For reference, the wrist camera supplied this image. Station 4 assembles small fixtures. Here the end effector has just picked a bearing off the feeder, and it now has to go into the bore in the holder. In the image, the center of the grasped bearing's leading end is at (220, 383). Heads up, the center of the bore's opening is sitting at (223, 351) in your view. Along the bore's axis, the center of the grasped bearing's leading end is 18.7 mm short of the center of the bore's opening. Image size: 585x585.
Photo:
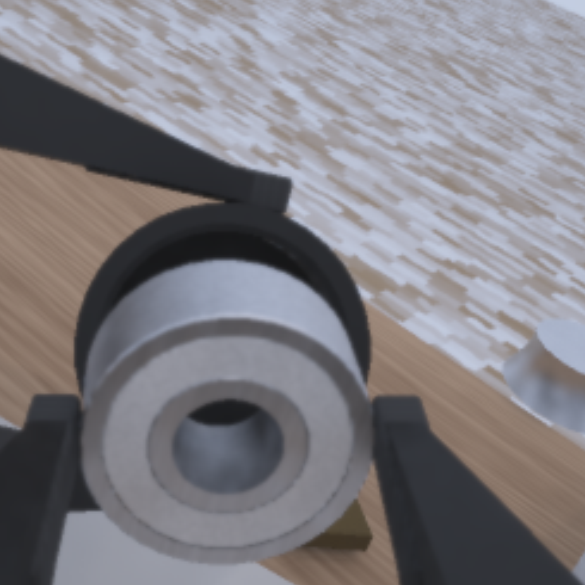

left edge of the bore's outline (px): (102, 351)
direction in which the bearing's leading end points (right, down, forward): [-0.04, -0.42, 0.91]
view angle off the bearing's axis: 31°
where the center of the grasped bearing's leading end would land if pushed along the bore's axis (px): (213, 363)

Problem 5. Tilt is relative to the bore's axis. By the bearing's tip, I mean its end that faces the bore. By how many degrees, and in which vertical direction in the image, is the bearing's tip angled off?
21° up

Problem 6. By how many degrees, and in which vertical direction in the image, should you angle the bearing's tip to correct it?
21° down

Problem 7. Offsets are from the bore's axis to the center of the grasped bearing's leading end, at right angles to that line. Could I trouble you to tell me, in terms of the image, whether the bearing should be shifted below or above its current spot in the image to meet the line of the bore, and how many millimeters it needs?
Above, 1.8 mm

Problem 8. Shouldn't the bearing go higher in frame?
Yes
